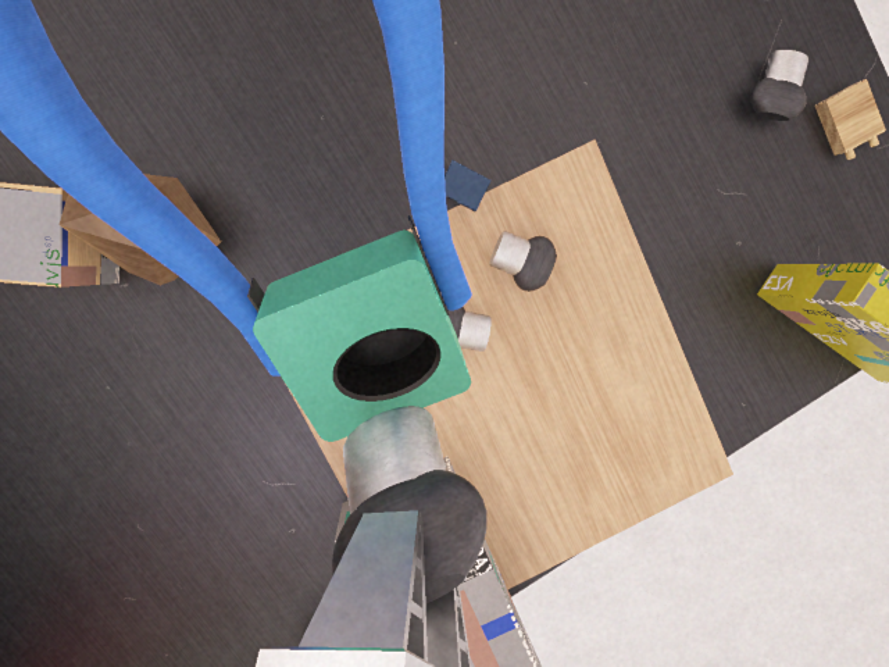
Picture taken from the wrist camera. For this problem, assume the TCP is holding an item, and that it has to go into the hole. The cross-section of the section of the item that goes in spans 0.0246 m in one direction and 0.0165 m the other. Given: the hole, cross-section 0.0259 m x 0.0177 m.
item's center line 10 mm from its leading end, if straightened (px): (389, 460)
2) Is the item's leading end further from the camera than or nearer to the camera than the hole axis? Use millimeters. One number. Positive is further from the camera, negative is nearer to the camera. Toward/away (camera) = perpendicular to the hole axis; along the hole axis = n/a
13
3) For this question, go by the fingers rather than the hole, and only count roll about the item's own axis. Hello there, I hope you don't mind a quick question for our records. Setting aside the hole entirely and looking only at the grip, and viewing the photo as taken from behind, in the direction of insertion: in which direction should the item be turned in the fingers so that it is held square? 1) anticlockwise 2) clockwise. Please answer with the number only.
2
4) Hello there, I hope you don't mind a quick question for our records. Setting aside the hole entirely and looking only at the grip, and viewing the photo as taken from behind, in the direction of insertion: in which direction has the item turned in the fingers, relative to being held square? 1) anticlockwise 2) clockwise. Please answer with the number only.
1
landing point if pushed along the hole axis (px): (385, 407)
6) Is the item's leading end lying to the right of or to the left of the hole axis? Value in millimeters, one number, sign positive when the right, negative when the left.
-1
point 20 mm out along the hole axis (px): (391, 415)
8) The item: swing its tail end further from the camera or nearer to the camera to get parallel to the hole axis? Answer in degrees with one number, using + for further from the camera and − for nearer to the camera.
-17
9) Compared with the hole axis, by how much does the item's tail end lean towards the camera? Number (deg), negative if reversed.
-17
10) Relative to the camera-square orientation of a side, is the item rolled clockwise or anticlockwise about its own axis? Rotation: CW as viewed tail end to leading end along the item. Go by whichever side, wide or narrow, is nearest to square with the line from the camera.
anticlockwise
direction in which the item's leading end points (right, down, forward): [-0.22, -0.70, 0.68]
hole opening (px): (387, 365)
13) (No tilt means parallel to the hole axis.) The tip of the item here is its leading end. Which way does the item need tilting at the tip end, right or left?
Right
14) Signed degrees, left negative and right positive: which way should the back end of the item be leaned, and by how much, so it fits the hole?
-5°
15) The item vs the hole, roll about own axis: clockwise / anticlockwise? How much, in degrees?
anticlockwise, 16 deg
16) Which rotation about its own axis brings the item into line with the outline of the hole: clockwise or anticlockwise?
clockwise
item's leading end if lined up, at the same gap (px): (389, 389)
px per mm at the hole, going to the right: 4.1
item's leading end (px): (387, 432)
